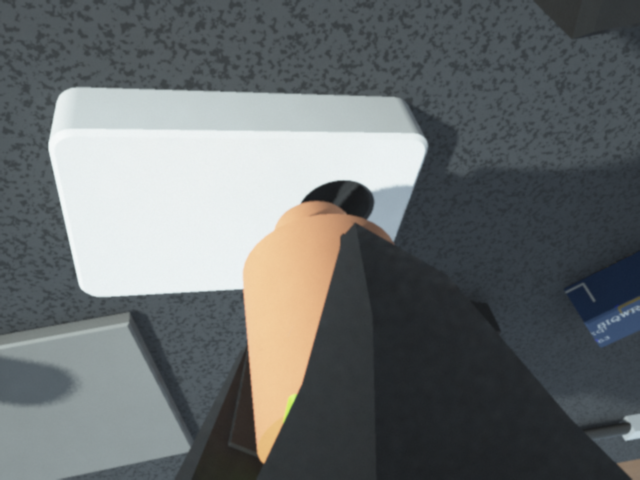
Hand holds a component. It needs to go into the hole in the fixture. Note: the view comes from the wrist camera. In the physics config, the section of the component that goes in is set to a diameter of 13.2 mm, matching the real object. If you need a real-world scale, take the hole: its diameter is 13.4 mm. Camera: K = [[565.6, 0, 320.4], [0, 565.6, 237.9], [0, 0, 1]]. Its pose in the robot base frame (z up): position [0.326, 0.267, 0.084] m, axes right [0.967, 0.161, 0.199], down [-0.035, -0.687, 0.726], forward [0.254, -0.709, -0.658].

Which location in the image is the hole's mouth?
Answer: (336, 209)
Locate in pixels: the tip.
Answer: (311, 228)
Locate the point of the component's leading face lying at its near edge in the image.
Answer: (303, 202)
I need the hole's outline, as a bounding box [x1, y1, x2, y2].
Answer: [300, 182, 370, 234]
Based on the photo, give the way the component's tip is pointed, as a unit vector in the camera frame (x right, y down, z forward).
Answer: [-0.16, -0.71, 0.68]
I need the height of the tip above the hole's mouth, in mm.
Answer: 7.6
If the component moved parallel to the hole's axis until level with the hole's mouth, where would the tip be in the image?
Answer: (303, 198)
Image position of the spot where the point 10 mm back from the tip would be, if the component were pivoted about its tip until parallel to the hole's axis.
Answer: (323, 273)
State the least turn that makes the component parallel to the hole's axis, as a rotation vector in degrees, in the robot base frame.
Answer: [1, 2, 0]
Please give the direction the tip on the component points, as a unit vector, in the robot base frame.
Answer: [0.04, -0.02, -1.00]
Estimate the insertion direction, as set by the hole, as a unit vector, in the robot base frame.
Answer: [0.00, 0.00, -1.00]
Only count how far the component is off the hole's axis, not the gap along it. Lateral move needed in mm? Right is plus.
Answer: 5.1 mm
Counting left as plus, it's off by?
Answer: 5.1 mm
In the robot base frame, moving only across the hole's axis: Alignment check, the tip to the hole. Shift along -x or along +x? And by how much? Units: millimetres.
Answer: 6.6 mm +x
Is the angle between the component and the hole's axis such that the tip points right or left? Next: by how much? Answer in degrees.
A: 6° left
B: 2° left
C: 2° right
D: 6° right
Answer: C
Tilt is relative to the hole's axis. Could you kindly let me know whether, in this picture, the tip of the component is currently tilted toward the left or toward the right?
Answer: The tip is tilted toward the right.
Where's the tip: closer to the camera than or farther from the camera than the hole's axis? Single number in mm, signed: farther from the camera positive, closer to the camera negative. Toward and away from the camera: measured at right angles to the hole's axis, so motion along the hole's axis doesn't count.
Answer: -5.2
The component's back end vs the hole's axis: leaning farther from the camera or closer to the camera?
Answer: closer
